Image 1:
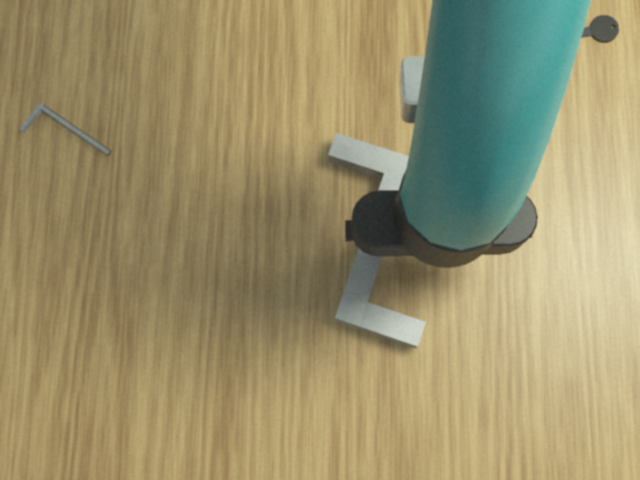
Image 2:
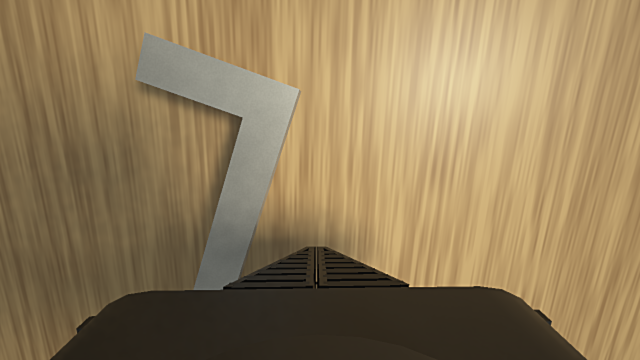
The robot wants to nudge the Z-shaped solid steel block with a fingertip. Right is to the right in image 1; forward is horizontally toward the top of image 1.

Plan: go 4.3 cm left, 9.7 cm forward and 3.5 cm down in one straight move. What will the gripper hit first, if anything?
The Z-shaped solid steel block
